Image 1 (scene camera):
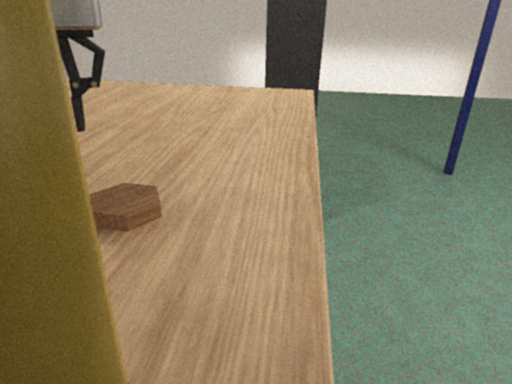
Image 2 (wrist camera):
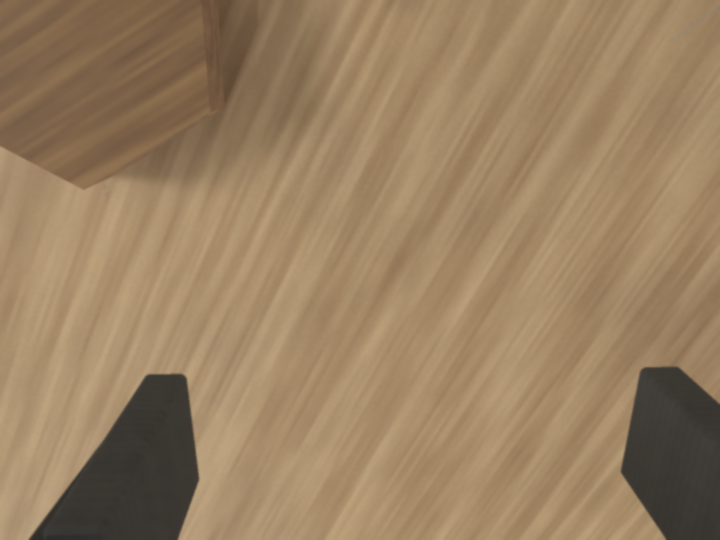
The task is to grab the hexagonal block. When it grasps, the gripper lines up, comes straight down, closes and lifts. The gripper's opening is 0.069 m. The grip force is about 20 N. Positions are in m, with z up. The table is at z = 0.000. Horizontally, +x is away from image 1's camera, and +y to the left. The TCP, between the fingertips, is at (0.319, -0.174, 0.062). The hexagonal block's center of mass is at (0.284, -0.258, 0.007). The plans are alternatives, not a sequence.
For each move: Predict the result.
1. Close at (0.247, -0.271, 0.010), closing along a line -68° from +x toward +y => A finger catches its edge, and pushes it aside.
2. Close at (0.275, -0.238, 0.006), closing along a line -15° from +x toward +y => A finger hits the hexagonal block on the way in.
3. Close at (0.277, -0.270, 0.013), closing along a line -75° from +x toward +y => A finger hits the hexagonal block on the way in.
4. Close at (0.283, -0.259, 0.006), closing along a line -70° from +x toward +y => It's held firmly, and lifts cleanly.
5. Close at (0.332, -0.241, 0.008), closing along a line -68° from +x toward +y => The fingers miss it, and close on air.
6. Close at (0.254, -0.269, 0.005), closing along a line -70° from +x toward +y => A finger catches its edge, and pushes it aside.
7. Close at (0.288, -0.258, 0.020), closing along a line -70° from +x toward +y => The fingers miss it, and close on air.
